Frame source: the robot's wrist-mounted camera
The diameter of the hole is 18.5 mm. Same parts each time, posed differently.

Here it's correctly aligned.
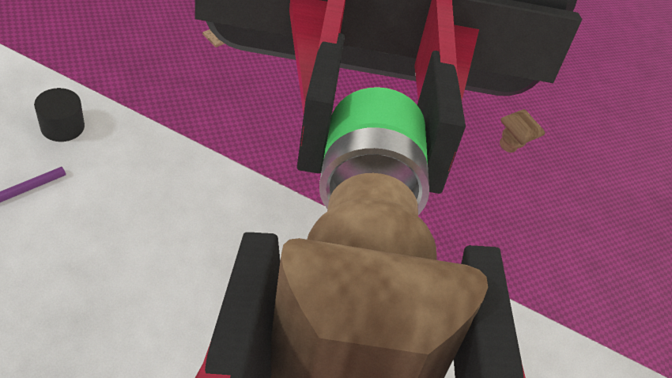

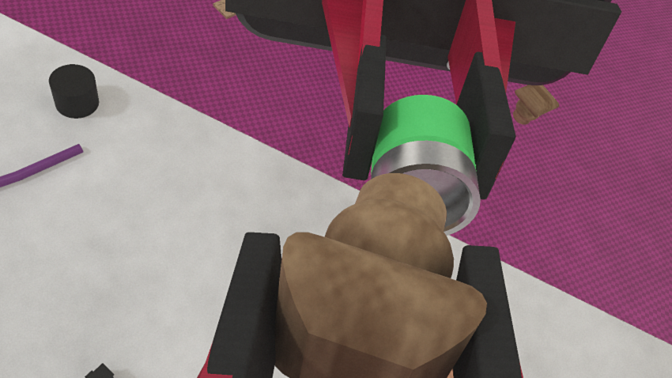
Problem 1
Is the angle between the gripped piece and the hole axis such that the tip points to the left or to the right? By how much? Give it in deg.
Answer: 12° right
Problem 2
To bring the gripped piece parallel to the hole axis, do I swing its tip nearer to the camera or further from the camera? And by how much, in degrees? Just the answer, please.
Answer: 2° nearer
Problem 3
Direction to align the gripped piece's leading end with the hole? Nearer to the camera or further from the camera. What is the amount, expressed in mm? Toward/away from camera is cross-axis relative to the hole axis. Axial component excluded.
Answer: 3.6 mm further
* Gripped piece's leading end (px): (402, 205)
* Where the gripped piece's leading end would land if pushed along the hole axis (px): (402, 191)
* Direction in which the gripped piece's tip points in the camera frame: [0.27, -0.63, 0.73]

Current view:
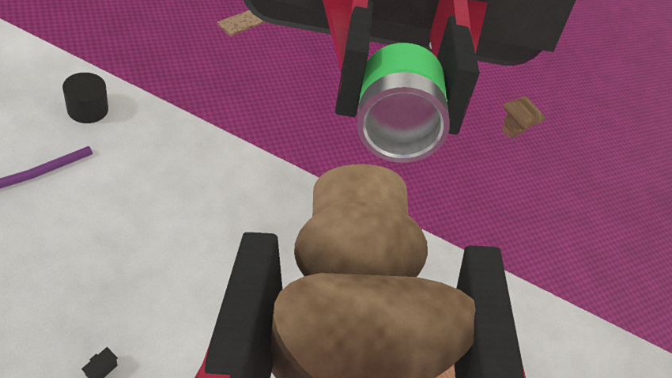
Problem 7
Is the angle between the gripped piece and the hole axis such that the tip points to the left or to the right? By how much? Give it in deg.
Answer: 4° left
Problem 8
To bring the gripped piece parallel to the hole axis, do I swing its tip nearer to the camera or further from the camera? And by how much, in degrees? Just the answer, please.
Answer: 20° further
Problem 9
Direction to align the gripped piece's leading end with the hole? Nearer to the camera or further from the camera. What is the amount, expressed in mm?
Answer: 8.2 mm further
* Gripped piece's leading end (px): (359, 186)
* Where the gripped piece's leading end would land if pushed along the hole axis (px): (367, 97)
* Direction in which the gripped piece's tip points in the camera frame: [-0.01, -0.85, 0.53]

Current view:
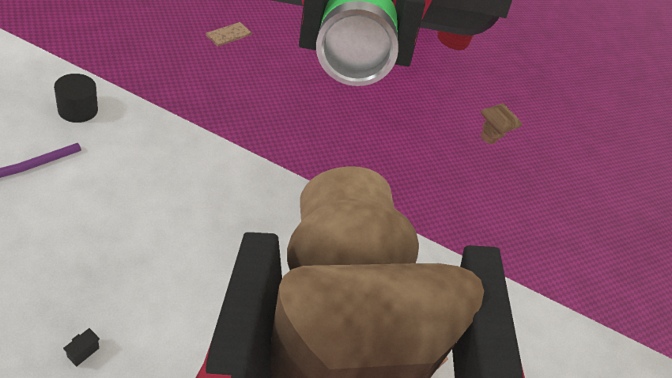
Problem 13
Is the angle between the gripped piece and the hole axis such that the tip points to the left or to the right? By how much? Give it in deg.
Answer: 11° left
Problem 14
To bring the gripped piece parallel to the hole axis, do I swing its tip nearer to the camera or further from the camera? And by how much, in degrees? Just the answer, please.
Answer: 14° further
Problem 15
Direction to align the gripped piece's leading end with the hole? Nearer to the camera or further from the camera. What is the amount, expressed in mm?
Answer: 5.7 mm nearer
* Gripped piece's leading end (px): (345, 194)
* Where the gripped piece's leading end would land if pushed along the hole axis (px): (358, 68)
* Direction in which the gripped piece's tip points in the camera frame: [-0.12, -0.75, 0.65]

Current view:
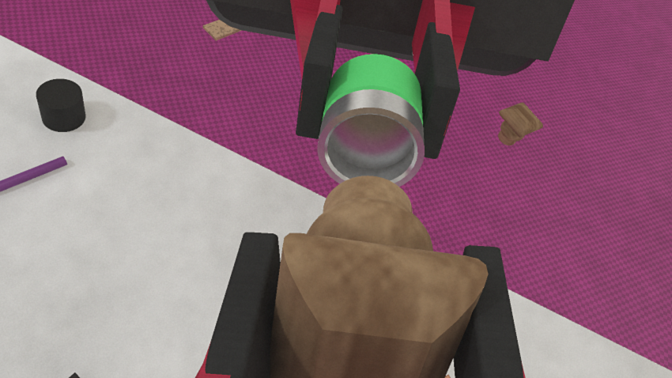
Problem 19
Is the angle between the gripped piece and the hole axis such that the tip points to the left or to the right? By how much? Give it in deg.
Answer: 2° left
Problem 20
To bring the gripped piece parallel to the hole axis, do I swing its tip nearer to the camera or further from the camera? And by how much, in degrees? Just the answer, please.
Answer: 4° nearer
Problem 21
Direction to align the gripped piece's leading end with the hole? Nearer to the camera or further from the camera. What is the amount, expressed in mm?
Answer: 5.8 mm nearer
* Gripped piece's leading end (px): (367, 209)
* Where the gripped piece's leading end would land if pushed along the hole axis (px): (369, 173)
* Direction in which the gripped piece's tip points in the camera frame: [0.02, -0.56, 0.83]

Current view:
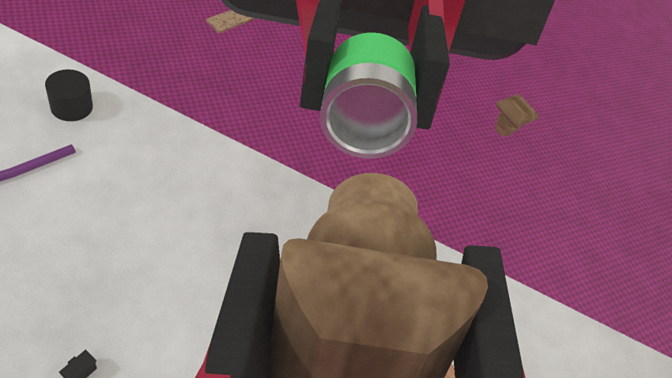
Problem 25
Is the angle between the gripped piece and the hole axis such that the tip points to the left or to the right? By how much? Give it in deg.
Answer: 0°
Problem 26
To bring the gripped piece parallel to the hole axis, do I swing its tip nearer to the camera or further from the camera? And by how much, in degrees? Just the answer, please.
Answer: 0°
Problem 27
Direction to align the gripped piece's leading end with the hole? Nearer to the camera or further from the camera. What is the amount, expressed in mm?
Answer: 3.1 mm nearer
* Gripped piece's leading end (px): (373, 205)
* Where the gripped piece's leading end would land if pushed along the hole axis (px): (377, 132)
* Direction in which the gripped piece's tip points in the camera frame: [0.06, -0.61, 0.79]
